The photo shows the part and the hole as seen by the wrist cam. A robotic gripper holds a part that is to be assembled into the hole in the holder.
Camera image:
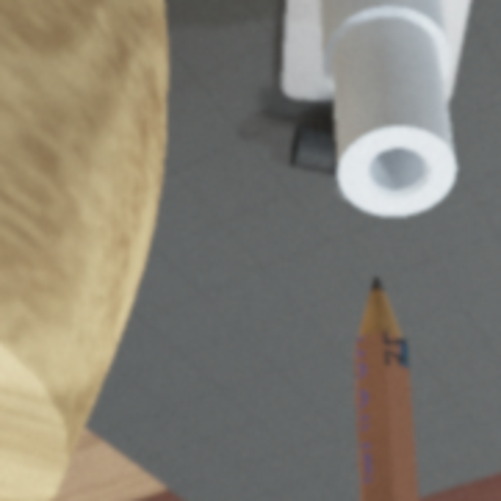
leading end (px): (376, 277)
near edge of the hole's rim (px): (395, 151)
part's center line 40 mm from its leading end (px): (387, 468)
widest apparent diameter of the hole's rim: 58 px
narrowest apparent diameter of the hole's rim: 43 px
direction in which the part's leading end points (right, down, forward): [-0.05, -0.87, 0.50]
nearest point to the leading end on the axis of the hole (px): (408, 287)
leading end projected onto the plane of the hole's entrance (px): (367, 162)

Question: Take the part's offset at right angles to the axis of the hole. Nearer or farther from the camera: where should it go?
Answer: farther

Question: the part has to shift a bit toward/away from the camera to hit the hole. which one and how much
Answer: away, 3 mm

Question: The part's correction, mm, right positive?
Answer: 6 mm

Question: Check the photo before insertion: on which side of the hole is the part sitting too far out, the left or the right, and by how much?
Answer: The left, 6 mm
